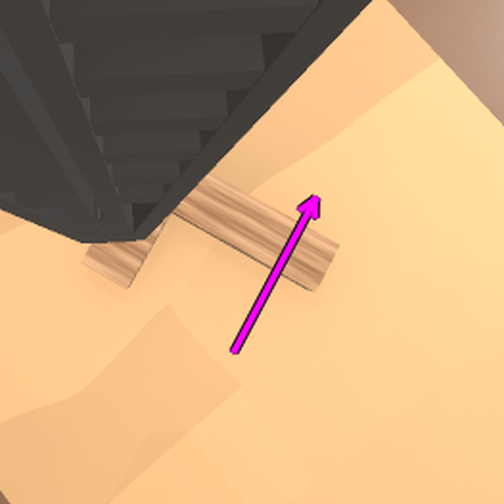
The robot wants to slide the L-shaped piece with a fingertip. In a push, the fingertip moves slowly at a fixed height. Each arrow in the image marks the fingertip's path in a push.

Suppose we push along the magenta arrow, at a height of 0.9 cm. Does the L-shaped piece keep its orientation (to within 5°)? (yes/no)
no

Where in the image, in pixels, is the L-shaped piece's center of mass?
(200, 222)

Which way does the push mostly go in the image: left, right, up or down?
up

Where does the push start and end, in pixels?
From (234, 350) to (315, 199)
